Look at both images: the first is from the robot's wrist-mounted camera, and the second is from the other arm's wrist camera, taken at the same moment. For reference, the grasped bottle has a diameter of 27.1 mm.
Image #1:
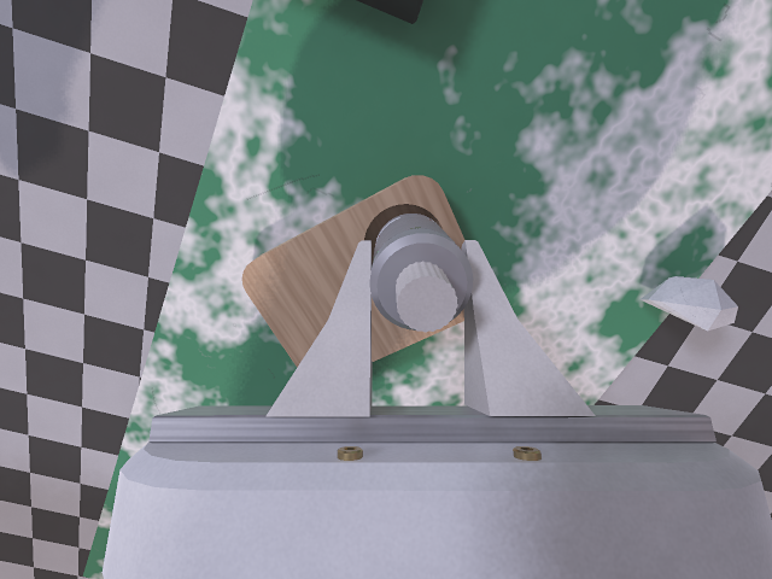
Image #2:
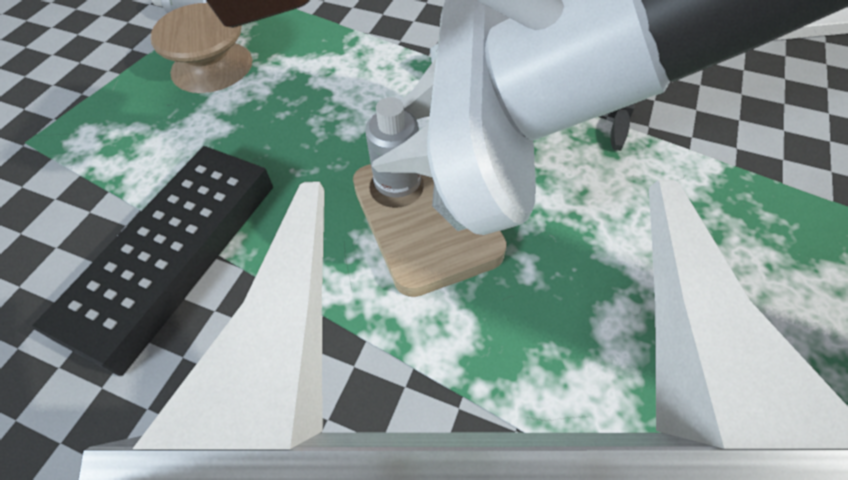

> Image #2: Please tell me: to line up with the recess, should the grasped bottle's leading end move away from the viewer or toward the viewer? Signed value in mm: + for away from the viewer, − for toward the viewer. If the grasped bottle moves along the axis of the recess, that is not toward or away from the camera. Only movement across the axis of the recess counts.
-2.0
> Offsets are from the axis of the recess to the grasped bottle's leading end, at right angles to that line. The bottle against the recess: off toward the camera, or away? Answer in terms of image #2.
away
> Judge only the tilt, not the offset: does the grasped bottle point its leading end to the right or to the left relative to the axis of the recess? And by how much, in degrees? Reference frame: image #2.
0°
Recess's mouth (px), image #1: [404, 245]
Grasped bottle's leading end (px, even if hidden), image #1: [410, 248]
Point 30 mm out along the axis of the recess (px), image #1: [411, 266]
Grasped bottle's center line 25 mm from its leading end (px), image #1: [415, 265]
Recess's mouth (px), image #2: [396, 185]
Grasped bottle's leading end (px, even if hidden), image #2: [397, 180]
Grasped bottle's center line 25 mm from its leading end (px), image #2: [394, 151]
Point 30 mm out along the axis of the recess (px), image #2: [392, 149]
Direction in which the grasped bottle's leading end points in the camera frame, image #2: [0.02, 0.53, 0.85]
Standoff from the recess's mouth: 2.1 mm
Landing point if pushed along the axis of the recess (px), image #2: [398, 183]
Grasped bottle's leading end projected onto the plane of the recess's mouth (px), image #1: [409, 246]
